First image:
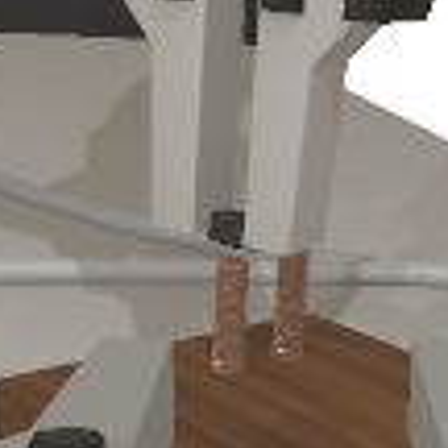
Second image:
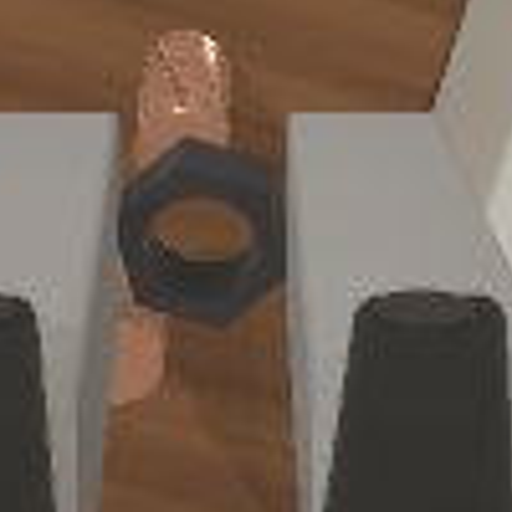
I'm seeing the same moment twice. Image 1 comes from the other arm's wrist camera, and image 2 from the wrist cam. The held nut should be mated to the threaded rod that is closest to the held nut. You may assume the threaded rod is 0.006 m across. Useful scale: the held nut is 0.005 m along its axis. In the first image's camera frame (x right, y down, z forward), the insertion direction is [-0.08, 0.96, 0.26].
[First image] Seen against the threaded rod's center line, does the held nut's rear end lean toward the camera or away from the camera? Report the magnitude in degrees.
away, 4°
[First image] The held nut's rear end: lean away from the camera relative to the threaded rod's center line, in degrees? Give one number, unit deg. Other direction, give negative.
4
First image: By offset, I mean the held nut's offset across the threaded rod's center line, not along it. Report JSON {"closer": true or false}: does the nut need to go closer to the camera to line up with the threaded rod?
{"closer": true}
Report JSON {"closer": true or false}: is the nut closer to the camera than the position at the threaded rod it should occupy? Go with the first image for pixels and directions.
{"closer": false}
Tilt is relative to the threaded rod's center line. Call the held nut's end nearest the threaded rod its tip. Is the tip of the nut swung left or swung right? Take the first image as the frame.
It's swung left.
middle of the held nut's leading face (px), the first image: (237, 243)
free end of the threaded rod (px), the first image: (234, 261)
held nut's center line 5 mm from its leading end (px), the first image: (242, 216)
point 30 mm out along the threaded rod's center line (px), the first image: (245, 90)
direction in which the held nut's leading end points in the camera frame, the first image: [-0.19, 0.97, 0.18]
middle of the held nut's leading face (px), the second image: (206, 212)
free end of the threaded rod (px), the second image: (181, 152)
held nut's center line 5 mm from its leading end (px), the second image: (200, 248)
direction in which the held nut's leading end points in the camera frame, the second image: [0.06, -0.34, 0.94]
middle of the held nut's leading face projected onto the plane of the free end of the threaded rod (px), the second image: (206, 201)
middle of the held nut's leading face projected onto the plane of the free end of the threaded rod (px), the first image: (236, 256)
